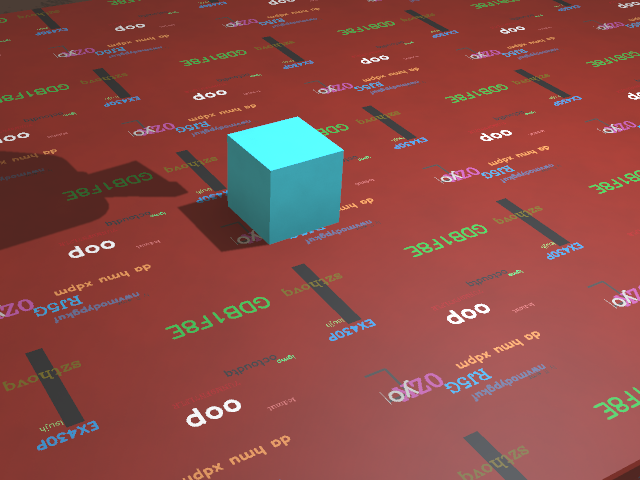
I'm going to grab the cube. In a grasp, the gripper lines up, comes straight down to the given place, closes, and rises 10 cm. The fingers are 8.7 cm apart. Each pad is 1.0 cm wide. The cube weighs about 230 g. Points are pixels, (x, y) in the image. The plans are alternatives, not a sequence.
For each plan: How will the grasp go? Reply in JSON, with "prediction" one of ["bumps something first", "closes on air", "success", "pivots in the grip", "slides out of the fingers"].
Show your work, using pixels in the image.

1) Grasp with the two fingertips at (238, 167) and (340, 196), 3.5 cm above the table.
Way in: a finger hits the cube at (233, 137).
Answer: {"prediction": "bumps something first"}

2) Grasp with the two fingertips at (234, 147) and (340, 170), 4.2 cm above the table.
Way in: a finger hits the cube at (340, 148).
Answer: {"prediction": "bumps something first"}

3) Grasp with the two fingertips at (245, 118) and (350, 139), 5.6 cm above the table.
Way in: clear.
The fingers overlap it by 0.7 cm from their tips.
They meet a corner or a slope.
That's too steep for friction to hold.
Answer: {"prediction": "slides out of the fingers"}
